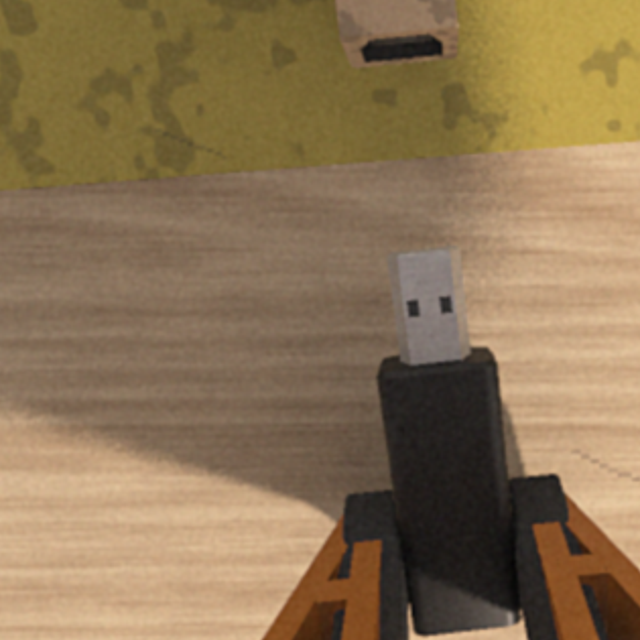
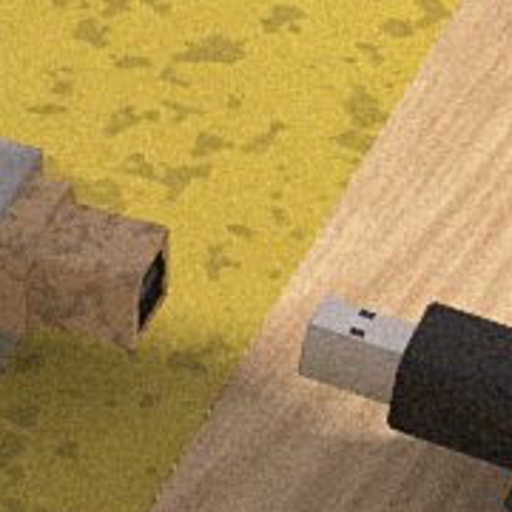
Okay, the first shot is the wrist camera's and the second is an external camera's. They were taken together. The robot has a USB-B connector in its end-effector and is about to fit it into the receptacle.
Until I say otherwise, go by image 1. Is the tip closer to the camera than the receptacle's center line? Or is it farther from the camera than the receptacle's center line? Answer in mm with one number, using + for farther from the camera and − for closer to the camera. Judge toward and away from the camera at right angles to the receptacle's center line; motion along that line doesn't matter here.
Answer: 0.0
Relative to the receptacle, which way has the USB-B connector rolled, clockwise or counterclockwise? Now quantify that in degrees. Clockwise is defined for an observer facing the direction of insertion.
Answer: clockwise, 1.1°
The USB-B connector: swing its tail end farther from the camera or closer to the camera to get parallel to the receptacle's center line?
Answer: closer
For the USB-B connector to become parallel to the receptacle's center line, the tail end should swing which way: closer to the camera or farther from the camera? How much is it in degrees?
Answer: closer, 5.4°
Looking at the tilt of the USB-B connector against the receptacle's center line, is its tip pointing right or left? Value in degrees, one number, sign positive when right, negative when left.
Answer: -0.8
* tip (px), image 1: (423, 250)
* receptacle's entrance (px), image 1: (401, 48)
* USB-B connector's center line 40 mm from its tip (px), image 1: (462, 579)
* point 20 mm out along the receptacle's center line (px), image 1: (422, 246)
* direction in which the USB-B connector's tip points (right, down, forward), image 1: [-0.10, -0.95, -0.31]
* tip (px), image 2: (312, 331)
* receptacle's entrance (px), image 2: (151, 288)
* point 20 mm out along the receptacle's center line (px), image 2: (309, 330)
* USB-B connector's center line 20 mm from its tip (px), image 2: (472, 385)
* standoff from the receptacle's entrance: 20.4 mm
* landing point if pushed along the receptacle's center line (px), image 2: (151, 288)
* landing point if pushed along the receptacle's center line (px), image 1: (401, 48)
